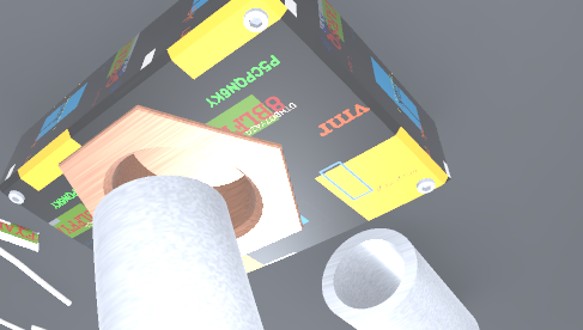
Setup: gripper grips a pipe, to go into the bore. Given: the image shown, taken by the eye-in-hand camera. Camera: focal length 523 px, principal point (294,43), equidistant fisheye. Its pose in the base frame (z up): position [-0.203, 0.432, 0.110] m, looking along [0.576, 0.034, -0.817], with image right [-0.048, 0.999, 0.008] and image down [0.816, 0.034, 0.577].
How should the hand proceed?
Swing the pipe's back end 15 degrees to the left and 7 degrees away from the viewer, pivoting on its tip. Shift the pipe 5 mm to the right and 4 mm toward the viewer. Then push it straight in.

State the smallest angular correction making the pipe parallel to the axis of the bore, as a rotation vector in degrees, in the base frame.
[17, 3, 0]

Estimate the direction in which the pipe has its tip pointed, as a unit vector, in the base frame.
[0.05, -0.28, -0.96]

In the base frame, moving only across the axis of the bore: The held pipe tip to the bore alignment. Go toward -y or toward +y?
+y

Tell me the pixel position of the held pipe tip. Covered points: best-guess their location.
(161,222)

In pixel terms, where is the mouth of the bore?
(182,202)

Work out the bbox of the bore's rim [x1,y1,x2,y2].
[110, 152, 255, 242]

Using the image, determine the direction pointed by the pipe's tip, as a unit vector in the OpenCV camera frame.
[-0.29, -0.52, 0.80]

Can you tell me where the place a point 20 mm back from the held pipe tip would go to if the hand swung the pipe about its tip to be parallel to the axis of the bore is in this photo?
(148,287)

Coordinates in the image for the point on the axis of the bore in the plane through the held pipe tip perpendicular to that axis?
(179,218)

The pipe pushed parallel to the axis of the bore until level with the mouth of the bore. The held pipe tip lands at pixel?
(164,206)
